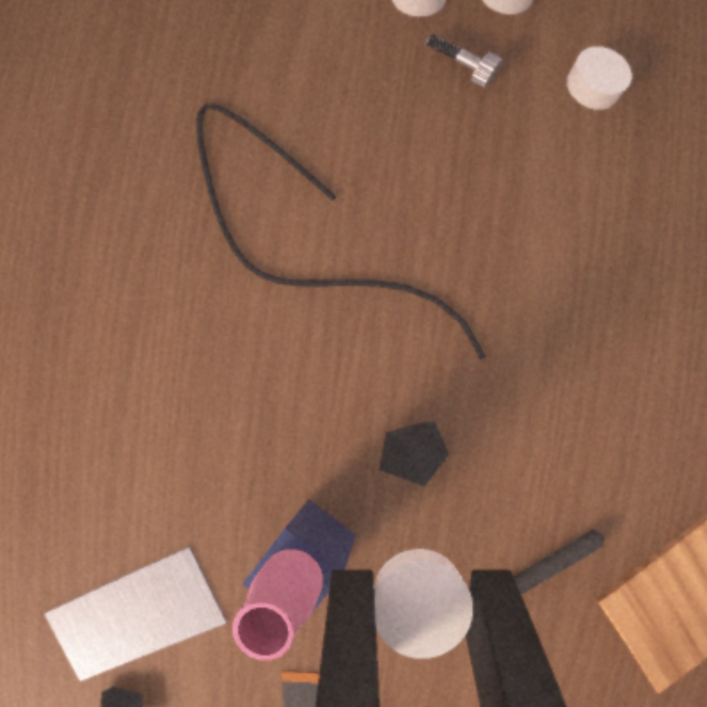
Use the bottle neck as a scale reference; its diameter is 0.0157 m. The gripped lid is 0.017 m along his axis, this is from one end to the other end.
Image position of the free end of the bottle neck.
(263, 631)
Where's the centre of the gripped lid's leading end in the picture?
(418, 593)
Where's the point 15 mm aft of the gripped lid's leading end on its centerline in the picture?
(422, 608)
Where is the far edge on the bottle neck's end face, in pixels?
(256, 659)
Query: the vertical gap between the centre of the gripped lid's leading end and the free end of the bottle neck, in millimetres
1.1 mm
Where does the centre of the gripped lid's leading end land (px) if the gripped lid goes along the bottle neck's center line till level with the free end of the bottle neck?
(418, 592)
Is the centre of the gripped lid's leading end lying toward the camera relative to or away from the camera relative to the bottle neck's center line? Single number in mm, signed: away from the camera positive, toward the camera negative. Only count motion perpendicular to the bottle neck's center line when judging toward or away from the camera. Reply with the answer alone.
-20.8
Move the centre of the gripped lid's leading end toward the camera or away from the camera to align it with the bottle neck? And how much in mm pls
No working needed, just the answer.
away, 20.8 mm
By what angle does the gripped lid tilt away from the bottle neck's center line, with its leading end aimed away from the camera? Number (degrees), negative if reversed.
5
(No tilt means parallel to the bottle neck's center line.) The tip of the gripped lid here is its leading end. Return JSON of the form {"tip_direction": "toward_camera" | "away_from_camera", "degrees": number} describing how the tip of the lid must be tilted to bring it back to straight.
{"tip_direction": "toward_camera", "degrees": 5}
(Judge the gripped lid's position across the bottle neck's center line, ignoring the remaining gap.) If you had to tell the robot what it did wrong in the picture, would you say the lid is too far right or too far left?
I'd say it's too far right.
